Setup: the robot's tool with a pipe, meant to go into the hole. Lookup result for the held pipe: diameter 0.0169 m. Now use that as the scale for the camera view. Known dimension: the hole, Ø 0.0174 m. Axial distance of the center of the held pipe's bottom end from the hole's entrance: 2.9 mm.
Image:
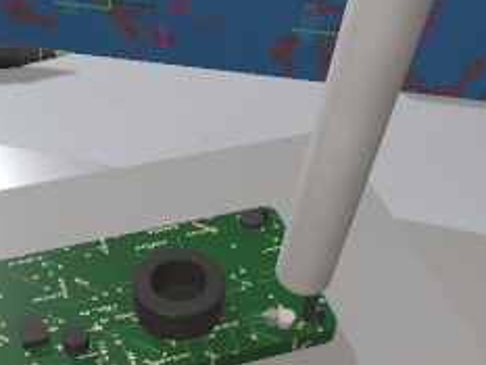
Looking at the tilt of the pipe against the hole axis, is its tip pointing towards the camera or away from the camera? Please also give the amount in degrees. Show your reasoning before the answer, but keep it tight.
Tip at [303, 272]
50 mm back along its center line: [344, 142]
If it were straight, that would be at [325, 130]
The difference has a component of 9.2 px towards the camera
At about 2.49 px/mm, that's 9.2 / 2.49 = 3.7 mm
Its tail end leans asin(3.7 / 50) = 4° that way, so its tip points away from the camera
So: away, 4°

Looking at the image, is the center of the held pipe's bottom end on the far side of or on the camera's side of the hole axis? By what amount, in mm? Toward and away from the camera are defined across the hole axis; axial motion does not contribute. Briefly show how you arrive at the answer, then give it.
Tip at [303, 272], hole at [178, 279]
Gap along the axis ≈ 2.9 mm
Pushed straight in, it lands at [302, 279]
Its miss has a component of 8.5 px away from the camera
Scale that way ≈ 2.42 px/mm
Offset = 8.5 / 2.42 = 3.5 mm
So: far side, 3.5 mm

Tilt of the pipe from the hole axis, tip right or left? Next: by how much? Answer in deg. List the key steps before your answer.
Tip at [303, 272]
50 mm back along its center line: [344, 142]
If it were straight, that would be at [325, 130]
The difference has a component of 19.4 px right
At about 4.04 px/mm, that's 19.4 / 4.04 = 4.8 mm
Its tail end leans asin(4.8 / 50) = 6° that way, so its tip points left
So: left, 6°
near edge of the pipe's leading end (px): [303, 295]
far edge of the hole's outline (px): [181, 259]
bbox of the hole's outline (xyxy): [149, 259, 207, 301]
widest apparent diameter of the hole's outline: 58 px
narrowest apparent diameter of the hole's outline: 42 px
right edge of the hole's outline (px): [207, 281]
